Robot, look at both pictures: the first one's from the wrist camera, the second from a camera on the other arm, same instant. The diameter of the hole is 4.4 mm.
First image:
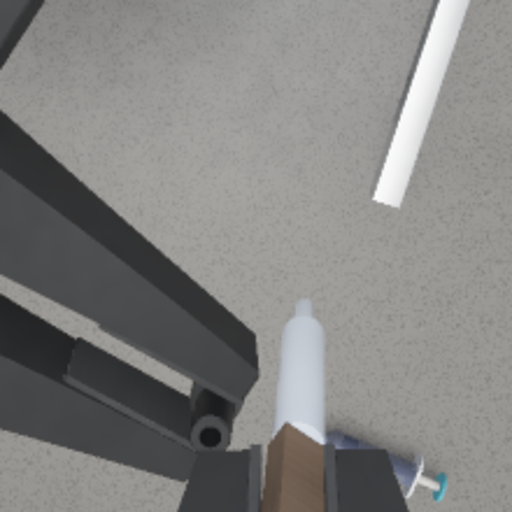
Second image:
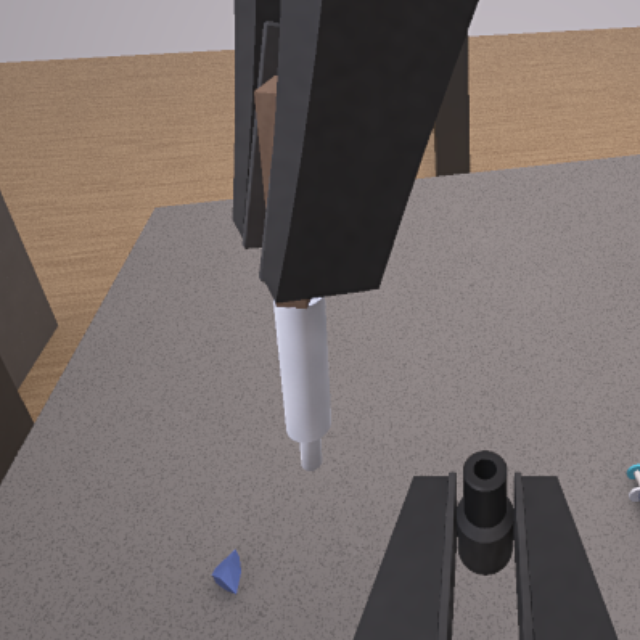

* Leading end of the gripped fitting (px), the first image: [304, 307]
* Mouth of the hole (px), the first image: [210, 437]
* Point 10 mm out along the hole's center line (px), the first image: [204, 469]
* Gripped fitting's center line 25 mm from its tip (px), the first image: [301, 384]
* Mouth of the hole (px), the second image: [485, 468]
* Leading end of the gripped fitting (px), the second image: [312, 462]
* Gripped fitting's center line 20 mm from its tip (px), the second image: [306, 384]
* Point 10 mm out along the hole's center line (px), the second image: [485, 431]
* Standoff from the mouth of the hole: 1 mm
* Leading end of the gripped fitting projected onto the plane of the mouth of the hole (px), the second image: [312, 465]
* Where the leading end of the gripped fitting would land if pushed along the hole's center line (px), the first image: [304, 305]

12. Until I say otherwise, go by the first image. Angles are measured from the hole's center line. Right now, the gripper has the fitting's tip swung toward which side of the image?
Right

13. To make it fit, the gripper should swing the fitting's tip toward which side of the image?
Left

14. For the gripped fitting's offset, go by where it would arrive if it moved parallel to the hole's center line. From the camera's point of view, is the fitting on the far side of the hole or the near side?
The near side

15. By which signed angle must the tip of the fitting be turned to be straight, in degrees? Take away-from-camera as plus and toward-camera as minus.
+4°

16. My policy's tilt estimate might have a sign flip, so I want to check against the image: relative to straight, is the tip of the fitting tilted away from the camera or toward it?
The tip is tilted toward the camera.

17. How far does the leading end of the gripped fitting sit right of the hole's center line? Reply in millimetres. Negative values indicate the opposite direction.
17

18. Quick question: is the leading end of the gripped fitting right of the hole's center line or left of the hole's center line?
Right
